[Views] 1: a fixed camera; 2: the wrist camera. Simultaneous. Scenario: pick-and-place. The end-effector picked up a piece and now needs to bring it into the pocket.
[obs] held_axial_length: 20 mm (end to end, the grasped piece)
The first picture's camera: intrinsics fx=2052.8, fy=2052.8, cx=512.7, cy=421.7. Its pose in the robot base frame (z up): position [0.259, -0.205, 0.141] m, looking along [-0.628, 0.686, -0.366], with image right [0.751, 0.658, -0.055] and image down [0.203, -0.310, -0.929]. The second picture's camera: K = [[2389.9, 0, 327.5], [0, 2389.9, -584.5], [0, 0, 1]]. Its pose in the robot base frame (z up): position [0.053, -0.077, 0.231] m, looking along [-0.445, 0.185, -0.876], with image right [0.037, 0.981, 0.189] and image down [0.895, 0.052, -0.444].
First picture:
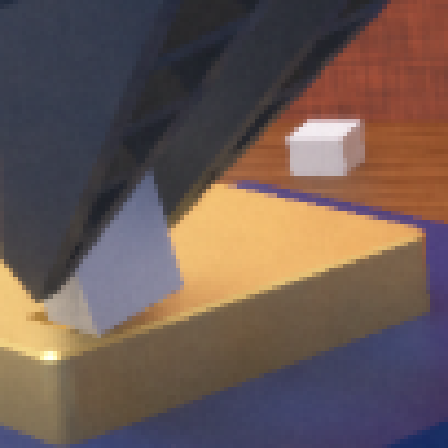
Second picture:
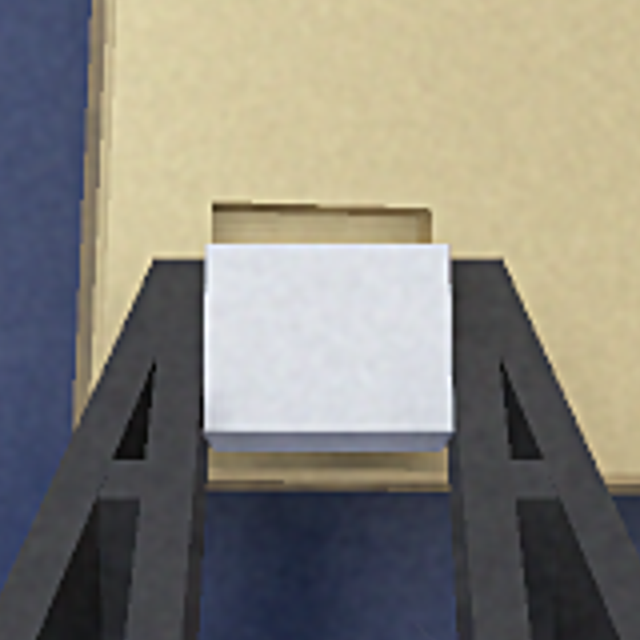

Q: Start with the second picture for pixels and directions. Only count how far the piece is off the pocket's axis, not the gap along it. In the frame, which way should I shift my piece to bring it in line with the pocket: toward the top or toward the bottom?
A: top
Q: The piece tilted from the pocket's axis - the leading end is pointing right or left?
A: Right
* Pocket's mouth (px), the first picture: (96, 308)
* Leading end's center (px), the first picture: (117, 304)
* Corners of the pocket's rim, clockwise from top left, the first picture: (23, 316), (118, 286), (168, 300), (73, 332)
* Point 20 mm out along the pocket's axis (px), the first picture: (77, 168)
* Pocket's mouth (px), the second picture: (322, 290)
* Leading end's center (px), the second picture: (328, 366)
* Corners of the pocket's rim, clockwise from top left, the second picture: (212, 201), (430, 208), (434, 380), (208, 376)
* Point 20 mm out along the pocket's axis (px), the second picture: (381, 251)
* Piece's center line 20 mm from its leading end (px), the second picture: (328, 336)
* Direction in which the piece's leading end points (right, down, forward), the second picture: [0.00, 0.45, 0.89]
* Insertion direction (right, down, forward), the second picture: [-0.19, 0.44, 0.88]
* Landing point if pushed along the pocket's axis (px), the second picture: (323, 368)
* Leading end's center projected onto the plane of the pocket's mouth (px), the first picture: (119, 315)
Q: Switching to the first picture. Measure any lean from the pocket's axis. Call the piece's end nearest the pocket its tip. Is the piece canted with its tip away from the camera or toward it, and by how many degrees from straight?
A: Tip away from the camera, 6°
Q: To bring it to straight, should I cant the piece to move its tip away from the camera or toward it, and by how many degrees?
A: Tip toward the camera, 6°
